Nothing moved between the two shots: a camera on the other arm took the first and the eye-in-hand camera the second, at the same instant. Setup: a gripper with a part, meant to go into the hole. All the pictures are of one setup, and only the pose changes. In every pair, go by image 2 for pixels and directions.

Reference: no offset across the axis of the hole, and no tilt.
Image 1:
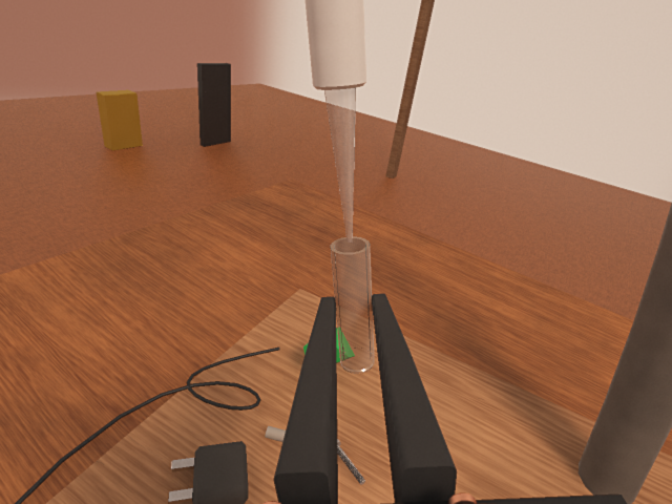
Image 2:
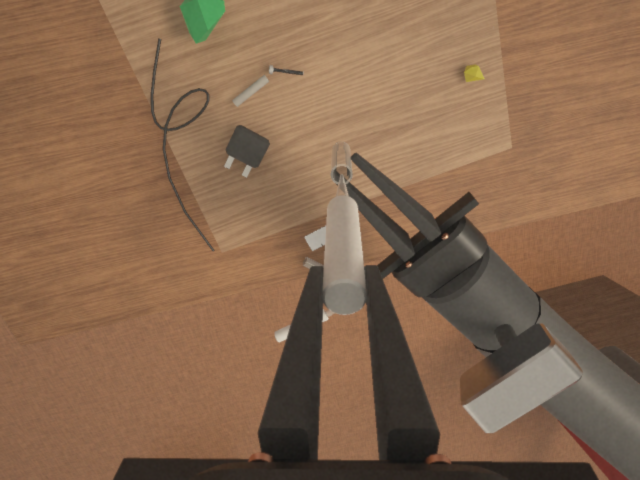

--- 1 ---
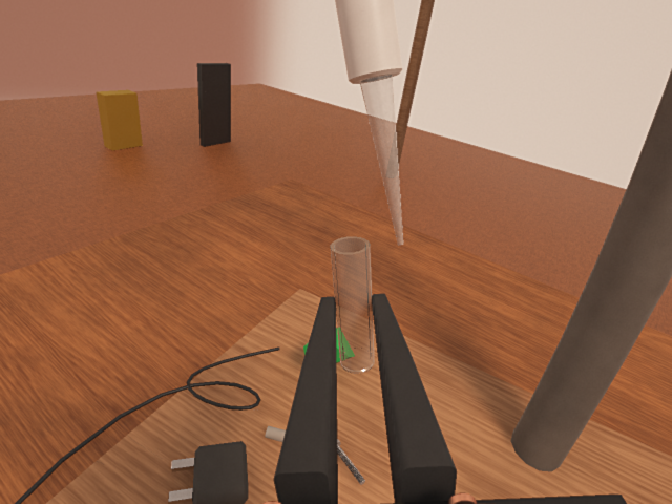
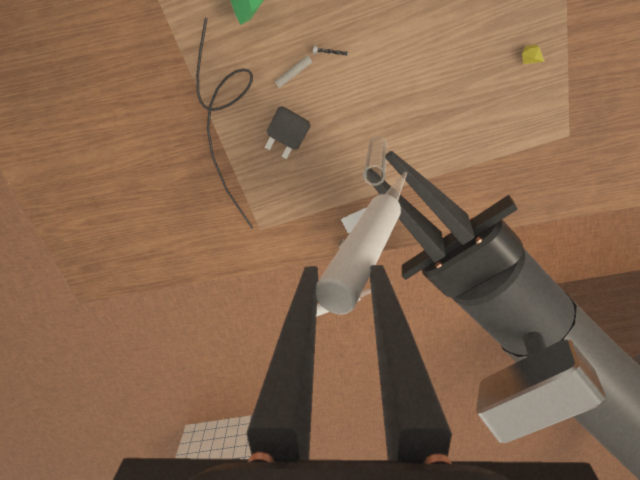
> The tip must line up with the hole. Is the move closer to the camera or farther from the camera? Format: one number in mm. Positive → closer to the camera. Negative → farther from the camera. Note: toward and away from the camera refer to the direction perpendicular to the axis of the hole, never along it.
-3.9

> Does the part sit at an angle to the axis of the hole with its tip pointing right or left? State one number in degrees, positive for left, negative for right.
-12

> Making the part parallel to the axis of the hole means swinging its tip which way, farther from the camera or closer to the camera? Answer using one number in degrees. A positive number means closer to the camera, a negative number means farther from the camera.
3

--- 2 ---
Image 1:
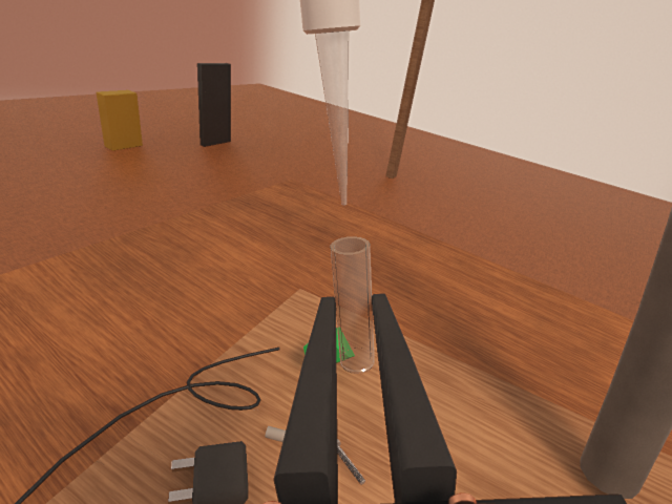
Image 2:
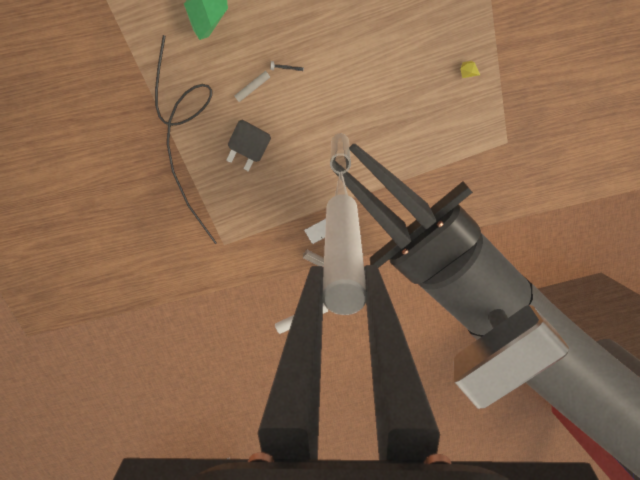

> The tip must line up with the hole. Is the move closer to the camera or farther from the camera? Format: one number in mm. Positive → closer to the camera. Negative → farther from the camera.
1.6

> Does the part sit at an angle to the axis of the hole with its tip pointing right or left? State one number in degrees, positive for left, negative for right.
0

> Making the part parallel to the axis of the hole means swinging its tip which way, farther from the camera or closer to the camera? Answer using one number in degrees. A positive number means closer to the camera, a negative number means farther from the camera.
-1

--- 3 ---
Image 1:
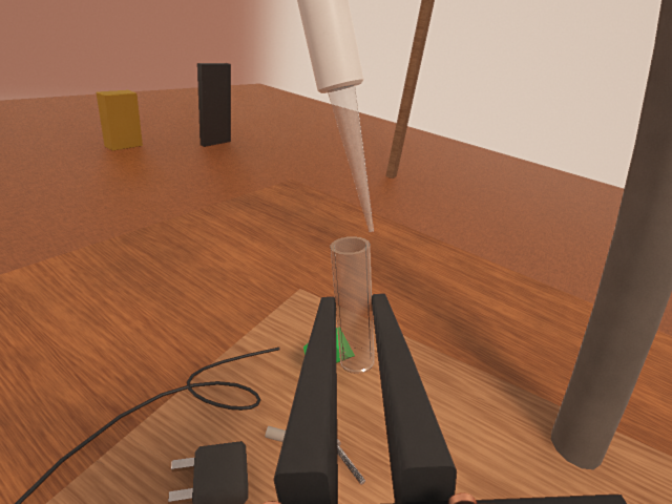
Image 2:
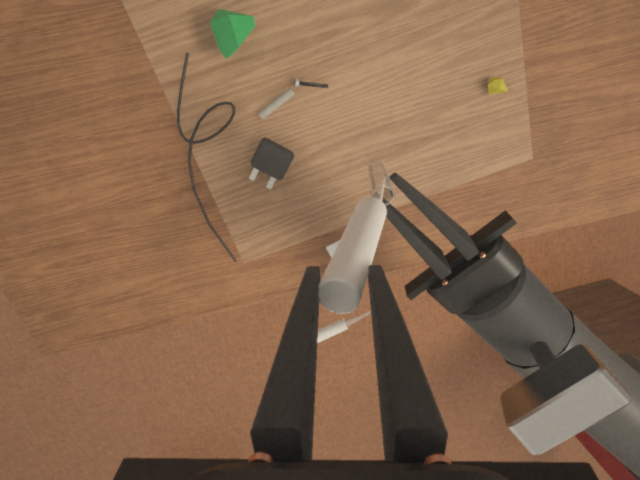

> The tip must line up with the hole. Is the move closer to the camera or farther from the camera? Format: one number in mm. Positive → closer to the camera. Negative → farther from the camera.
-12.2

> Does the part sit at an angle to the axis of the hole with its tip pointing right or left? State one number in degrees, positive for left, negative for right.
-12

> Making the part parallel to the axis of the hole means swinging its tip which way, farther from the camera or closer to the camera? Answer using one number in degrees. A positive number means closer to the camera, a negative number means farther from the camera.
4
